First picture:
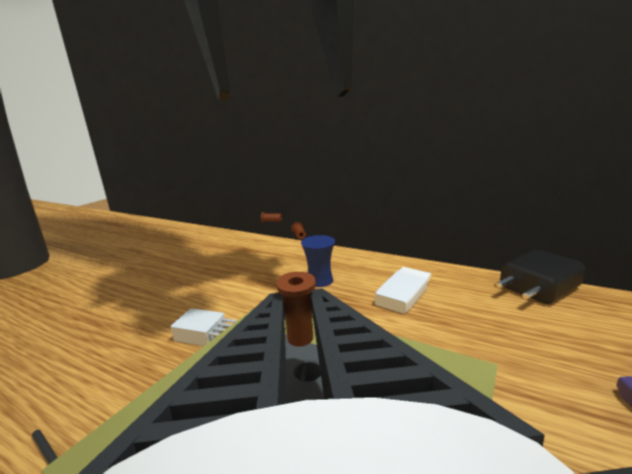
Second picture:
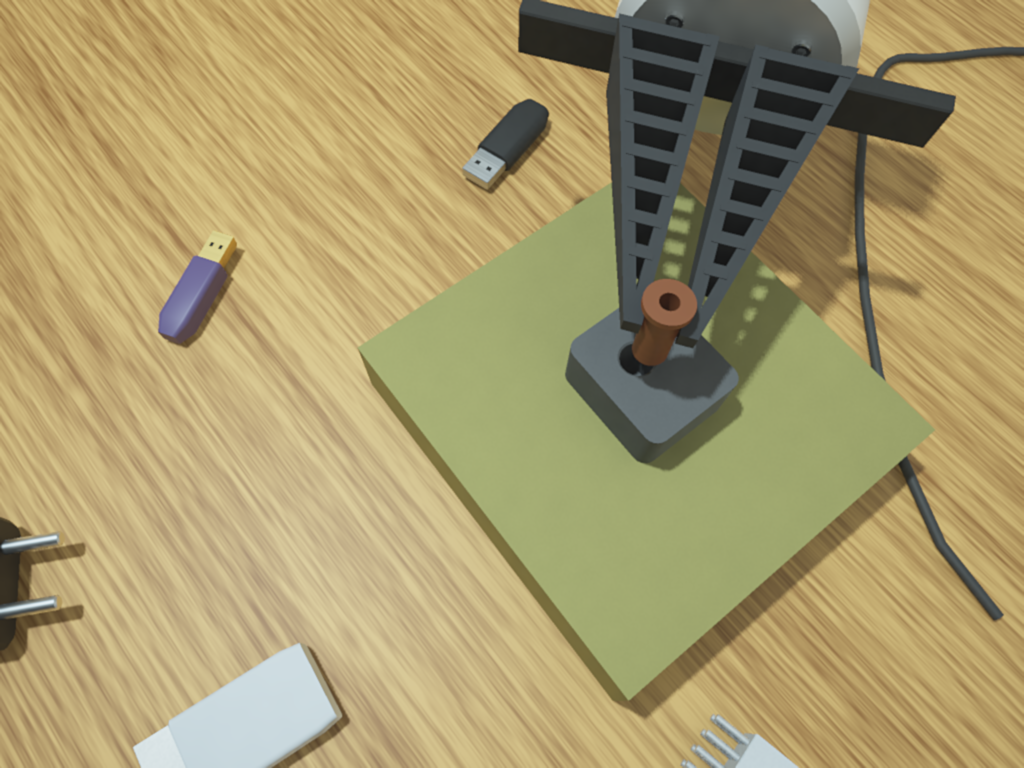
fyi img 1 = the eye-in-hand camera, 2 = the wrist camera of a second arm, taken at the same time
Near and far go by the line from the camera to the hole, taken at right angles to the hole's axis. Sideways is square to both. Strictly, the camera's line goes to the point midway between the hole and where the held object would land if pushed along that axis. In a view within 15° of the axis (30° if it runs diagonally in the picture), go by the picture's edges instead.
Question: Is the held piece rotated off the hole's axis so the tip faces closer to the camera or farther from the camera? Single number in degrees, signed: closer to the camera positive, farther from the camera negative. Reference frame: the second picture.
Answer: +3.1

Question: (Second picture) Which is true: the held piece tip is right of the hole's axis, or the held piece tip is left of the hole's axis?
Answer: Right

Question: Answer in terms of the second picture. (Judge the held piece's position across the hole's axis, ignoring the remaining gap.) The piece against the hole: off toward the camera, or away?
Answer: toward the camera

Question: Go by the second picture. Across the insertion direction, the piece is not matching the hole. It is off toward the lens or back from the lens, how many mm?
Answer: Toward the lens, 2.5 mm.
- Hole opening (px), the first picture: (308, 370)
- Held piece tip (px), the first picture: (300, 337)
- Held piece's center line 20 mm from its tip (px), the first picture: (296, 290)
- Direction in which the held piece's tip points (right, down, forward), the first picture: [0.05, 0.91, 0.41]
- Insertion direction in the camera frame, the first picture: [0.05, 0.93, 0.36]
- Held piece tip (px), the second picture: (650, 349)
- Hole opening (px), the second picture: (637, 358)
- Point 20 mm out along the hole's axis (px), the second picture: (650, 326)
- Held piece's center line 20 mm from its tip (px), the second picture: (666, 310)
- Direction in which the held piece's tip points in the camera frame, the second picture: [-0.03, 0.43, 0.90]
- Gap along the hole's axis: 12.7 mm
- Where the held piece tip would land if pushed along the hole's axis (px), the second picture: (641, 369)
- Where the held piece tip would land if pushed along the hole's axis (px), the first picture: (302, 365)

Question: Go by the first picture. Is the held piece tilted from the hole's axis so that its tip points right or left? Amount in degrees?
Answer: Left, 0.1 deg

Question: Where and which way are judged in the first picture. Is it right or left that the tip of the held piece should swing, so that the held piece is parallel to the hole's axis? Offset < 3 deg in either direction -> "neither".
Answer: neither
